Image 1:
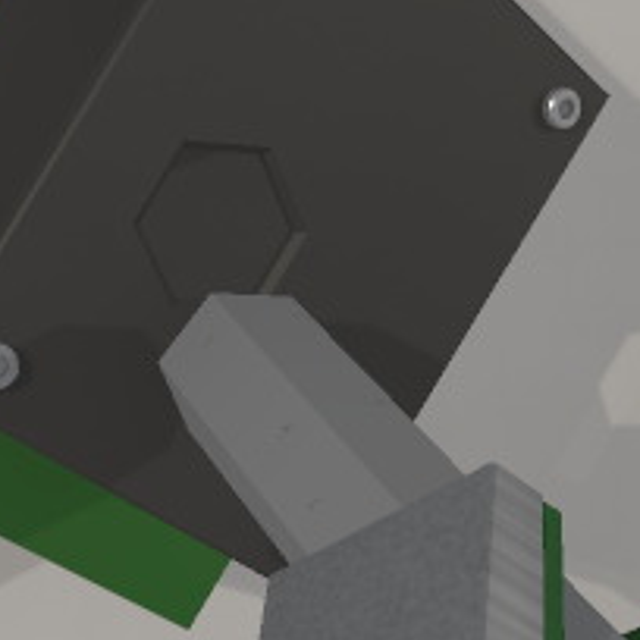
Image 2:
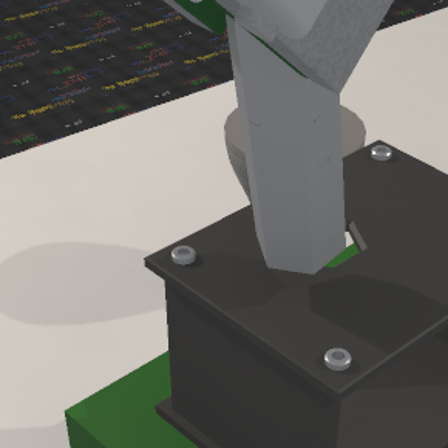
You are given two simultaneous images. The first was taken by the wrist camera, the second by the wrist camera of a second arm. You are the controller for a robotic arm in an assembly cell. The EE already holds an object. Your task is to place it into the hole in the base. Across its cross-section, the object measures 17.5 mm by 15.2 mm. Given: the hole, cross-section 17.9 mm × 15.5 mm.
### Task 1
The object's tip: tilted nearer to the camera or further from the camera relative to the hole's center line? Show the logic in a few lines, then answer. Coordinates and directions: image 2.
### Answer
Tip at (301, 242)
30 mm back along its center line: (289, 119)
If it were straight, that would be at (308, 98)
The difference has a component of 18.0 px nearer to the camera
At about 2.87 px/mm, that's 18.0 / 2.87 = 6.3 mm
Its back end leans asin(6.3 / 30) = 12° that way, so its tip points further from the camera
Answer: Further
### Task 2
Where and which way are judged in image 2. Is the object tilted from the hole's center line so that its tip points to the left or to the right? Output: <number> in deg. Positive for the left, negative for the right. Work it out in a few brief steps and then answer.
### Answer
Tip at (301, 242)
30 mm back along its center line: (289, 119)
If it were straight, that would be at (308, 98)
The difference has a component of 16.9 px to the left
At about 5.97 px/mm, that's 16.9 / 5.97 = 2.8 mm
Its back end leans asin(2.8 / 30) = 5° that way, so its tip points to the right
Answer: -5
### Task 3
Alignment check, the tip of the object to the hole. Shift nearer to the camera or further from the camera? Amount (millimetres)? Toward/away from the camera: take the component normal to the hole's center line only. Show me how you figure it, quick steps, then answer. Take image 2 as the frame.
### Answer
Image 2: tip at (301, 242), hole at (319, 239)
Image 1: tip at (237, 361), hole at (223, 228)
Let g be the gap along the axis, d the offset away from image 2's camera, and s the offset to the right in image 2
s ≈ -3.5 mm
In image 2 it looks -1.0 mm out along the axis: 0.82 g + 0.57 d + 0.01 s = -1.0
In image 1 it looks 12.4 mm across the axis (down is positive): -0.89 d - 0.45 s = 12.4
Solving: g = 7.3 mm, d = -12.2 mm
Answer: Further, 12.2 mm
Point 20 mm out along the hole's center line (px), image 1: (312, 259)
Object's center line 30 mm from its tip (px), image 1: (358, 502)
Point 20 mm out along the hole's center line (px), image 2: (324, 152)
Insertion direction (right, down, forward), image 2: [-0.05, 0.75, 0.66]
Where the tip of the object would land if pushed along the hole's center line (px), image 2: (299, 273)
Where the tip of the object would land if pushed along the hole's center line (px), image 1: (207, 347)
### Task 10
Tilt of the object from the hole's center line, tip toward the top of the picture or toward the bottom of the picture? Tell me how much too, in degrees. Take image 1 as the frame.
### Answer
Up, 13 degrees
